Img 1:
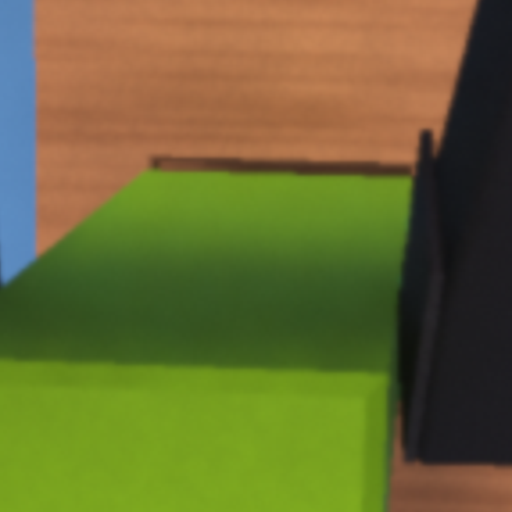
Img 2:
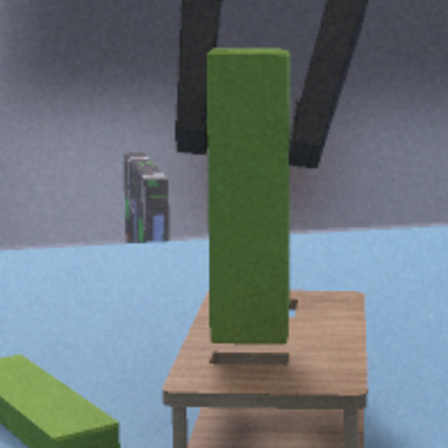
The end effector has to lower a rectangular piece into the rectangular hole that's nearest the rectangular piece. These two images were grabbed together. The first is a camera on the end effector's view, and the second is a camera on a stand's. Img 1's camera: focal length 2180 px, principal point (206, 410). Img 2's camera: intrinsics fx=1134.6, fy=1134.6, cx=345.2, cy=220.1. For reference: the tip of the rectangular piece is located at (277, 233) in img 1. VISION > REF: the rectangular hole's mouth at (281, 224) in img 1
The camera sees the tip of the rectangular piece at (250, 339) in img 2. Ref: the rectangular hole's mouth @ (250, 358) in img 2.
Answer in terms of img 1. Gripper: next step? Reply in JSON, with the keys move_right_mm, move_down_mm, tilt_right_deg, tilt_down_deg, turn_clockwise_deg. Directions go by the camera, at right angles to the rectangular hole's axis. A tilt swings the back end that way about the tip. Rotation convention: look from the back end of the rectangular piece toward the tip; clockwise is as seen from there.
{"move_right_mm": -0.1, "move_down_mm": 0.0, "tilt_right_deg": 0, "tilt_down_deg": 0, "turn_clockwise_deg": 0}
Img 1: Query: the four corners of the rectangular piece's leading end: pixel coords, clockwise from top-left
(157, 181), (400, 187), (396, 285), (156, 278)
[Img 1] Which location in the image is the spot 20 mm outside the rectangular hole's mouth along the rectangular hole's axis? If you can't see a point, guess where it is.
(266, 250)
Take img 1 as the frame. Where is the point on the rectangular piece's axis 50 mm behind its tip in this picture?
(232, 316)
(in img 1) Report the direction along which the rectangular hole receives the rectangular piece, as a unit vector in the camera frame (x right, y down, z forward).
[0.10, -0.21, 0.97]
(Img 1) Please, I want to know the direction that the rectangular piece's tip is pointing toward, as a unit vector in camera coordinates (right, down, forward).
[0.11, -0.21, 0.97]
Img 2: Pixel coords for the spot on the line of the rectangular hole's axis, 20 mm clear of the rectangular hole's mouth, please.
(249, 305)
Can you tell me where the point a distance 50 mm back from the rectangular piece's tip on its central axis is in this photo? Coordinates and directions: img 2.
(249, 204)
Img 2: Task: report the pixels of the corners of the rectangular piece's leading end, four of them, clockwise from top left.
(217, 334), (285, 335), (284, 344), (213, 343)
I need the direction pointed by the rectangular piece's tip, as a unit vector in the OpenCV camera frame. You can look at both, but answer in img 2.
[-0.01, 0.98, 0.21]
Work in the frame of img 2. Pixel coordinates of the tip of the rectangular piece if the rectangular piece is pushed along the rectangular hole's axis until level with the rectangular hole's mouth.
(250, 358)
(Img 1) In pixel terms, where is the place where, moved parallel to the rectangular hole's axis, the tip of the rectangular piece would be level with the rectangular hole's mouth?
(282, 224)
